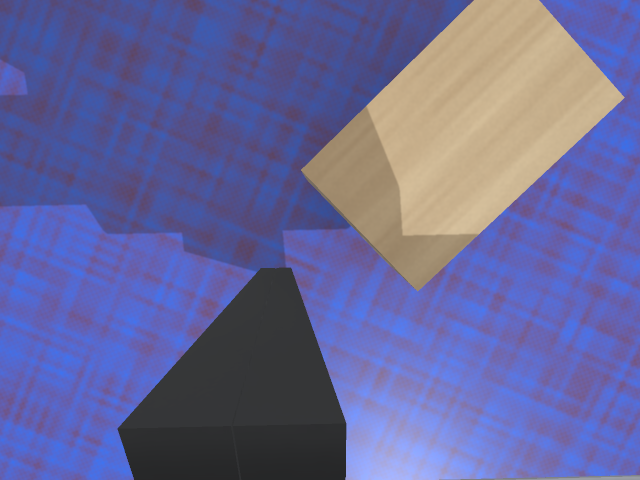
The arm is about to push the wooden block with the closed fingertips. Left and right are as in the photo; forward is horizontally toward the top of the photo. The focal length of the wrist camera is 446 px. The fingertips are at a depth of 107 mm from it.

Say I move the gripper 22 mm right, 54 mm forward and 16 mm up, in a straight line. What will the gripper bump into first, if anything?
The wooden block
